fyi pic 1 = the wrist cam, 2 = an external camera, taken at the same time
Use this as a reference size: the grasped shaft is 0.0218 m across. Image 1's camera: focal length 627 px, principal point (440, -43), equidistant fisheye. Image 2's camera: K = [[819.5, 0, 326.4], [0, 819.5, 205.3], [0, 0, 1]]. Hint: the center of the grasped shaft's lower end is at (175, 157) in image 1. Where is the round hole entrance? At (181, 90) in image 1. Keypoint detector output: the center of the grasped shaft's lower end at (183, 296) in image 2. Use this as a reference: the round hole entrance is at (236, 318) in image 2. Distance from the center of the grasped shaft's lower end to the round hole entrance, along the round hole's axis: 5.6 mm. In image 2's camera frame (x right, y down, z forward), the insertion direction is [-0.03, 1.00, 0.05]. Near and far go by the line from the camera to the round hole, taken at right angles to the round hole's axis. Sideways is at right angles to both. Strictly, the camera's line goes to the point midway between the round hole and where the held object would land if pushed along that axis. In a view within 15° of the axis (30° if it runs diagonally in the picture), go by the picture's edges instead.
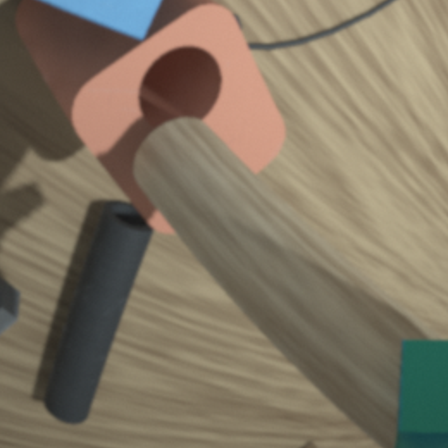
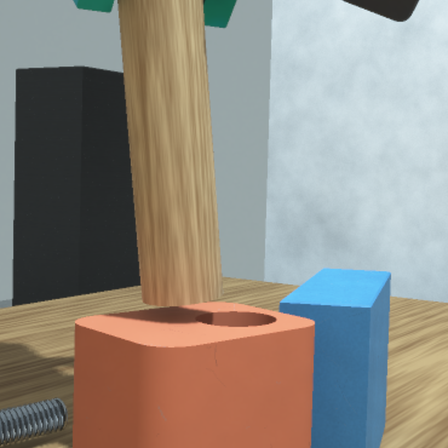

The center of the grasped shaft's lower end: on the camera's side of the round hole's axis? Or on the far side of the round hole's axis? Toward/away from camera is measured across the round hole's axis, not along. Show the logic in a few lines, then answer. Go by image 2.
Image 2: tip at (183, 296), round hole at (236, 318)
Image 1: tip at (175, 157), round hole at (181, 90)
Let g be the gap along the axis, d the offset away from image 2's camera, and s the offset to the right in image 2
s ≈ -14.5 mm
In image 2 it looks 5.8 mm out along the axis: 0.98 g + 0.19 d + 0.01 s = 5.8
In image 1 it looks 9.3 mm out along the axis: 0.61 g - 0.62 d - 0.49 s = 9.3
Solving: g = 5.7 mm, d = 2.0 mm
=> Far side

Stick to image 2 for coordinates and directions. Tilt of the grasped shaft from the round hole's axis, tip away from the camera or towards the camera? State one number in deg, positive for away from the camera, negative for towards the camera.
3

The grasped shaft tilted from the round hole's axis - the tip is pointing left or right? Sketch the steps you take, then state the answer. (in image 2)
Tip at (183, 296)
50 mm back along its center line: (169, 111)
If it were straight, that would be at (187, 111)
The difference has a component of 18.3 px left
At about 3.81 px/mm, that's 18.3 / 3.81 = 4.8 mm
Its back end leans asin(4.8 / 50) = 6° that way, so its tip points right
=> Right
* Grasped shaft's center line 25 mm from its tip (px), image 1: (235, 225)
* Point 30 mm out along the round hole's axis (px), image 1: (250, 154)
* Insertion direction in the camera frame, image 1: [-0.74, -0.27, 0.61]
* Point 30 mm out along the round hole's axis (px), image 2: (239, 208)
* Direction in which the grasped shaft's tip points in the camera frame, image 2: [0.05, 0.99, 0.12]
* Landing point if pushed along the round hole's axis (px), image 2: (182, 316)
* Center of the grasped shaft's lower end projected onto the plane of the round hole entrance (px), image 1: (164, 145)

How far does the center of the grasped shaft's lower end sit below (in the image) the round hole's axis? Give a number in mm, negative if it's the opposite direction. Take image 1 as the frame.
12.1

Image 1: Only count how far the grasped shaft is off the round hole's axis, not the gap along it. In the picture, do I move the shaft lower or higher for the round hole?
Move it higher in the picture.
